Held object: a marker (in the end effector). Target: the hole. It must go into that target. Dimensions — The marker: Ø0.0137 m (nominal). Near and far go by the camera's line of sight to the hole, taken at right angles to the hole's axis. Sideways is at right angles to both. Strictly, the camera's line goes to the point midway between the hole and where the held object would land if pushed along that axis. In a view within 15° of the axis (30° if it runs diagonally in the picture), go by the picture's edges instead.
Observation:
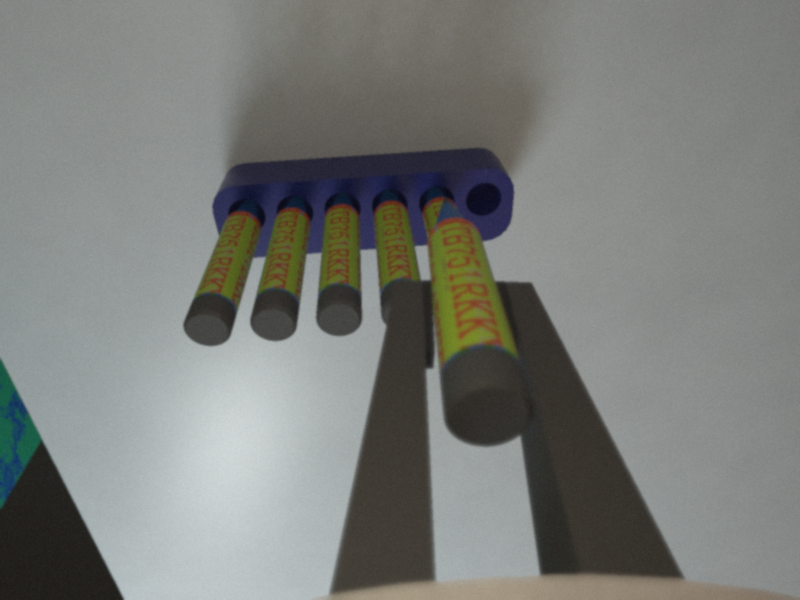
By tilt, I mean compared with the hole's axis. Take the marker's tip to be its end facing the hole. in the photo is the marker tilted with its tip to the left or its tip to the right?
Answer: right

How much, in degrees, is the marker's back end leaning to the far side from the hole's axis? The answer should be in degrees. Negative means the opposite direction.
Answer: -7

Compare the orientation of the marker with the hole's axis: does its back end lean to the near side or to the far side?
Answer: Near side

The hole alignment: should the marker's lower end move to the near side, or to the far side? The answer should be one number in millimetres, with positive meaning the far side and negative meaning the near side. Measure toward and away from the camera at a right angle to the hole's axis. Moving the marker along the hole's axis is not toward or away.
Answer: 32

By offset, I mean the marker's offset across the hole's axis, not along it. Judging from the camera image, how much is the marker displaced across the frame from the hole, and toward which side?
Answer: 12 mm toward the left

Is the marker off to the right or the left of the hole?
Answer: It's off to the left.
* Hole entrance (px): [483, 199]
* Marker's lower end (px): [445, 199]
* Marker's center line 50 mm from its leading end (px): [460, 275]
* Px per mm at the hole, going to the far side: 2.2
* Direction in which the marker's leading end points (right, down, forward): [0.01, -0.50, 0.87]
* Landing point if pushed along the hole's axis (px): [426, 143]
